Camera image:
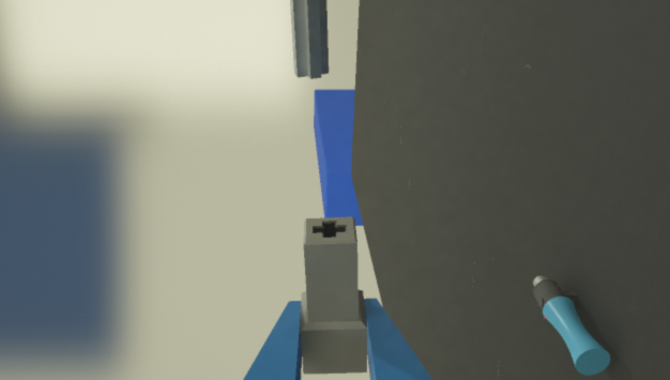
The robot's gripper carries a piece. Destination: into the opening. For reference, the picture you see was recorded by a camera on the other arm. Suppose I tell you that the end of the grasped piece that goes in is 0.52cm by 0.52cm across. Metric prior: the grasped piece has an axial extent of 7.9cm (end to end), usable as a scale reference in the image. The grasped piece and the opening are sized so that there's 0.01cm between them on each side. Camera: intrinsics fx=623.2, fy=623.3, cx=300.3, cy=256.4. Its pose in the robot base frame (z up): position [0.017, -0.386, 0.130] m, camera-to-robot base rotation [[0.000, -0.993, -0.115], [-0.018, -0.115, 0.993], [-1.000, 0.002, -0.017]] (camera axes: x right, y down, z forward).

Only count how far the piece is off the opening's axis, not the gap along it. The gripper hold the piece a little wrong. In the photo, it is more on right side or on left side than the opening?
Left side

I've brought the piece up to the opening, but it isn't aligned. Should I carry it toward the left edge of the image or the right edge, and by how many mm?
The right edge, 1.9 mm

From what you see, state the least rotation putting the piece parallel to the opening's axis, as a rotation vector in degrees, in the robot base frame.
[0, 0, 1]

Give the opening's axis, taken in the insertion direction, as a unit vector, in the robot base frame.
[-0.91, 0.42, -0.06]

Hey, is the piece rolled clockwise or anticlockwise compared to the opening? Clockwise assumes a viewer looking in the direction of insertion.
Anticlockwise

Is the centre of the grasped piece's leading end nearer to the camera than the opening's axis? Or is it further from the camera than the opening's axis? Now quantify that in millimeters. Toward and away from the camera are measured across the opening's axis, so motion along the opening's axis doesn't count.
3.7 mm further

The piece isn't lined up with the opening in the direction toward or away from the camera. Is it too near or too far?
Too far

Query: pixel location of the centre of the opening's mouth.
(329, 228)

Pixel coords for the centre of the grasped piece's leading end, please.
(311, 74)

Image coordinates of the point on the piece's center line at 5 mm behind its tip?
(310, 42)

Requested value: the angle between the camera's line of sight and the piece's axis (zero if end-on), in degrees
74

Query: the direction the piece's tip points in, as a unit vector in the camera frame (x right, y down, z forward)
[0.05, 0.84, 0.54]

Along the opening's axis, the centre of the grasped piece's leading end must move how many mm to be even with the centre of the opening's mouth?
26.1 mm

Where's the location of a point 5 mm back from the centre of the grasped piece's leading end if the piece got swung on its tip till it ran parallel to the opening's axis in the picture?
(310, 41)

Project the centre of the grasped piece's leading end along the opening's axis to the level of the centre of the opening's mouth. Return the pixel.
(318, 219)
